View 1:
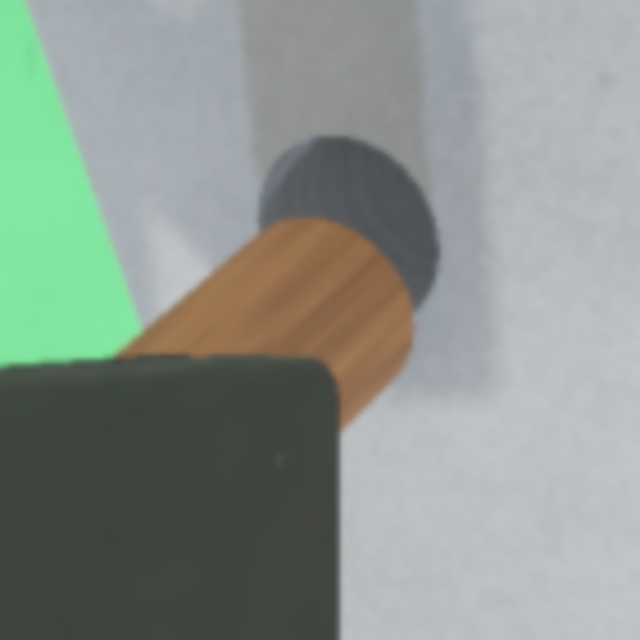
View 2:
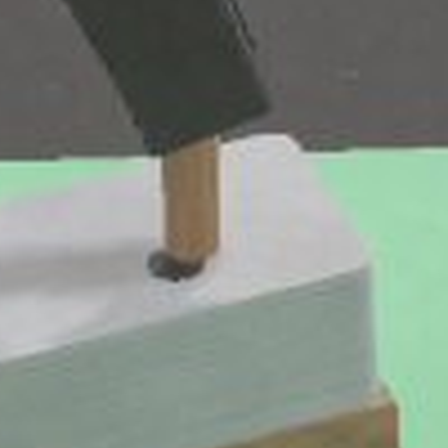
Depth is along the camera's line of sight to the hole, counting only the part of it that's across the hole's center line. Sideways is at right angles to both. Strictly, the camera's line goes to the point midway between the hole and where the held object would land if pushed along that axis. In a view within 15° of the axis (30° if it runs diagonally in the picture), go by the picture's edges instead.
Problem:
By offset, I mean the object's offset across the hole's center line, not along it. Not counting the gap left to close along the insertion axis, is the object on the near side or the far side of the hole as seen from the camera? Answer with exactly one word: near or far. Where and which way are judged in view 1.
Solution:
far
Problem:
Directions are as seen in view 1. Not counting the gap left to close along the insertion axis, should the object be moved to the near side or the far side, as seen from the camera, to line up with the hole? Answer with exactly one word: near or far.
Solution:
near
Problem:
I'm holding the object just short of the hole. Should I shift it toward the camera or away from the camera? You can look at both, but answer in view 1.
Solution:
I should shift it toward the camera.
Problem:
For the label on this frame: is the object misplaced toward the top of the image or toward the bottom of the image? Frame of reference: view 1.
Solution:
Bottom
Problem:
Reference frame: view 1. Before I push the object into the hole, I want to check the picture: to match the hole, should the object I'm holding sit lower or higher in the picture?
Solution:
higher
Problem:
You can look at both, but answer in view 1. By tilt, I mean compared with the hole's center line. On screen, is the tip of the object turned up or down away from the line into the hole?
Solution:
up
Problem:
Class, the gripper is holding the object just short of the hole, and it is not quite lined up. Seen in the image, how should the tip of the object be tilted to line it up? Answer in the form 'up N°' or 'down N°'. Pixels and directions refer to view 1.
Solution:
down 5.3°
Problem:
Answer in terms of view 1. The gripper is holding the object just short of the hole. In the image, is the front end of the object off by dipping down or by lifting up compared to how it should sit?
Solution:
up
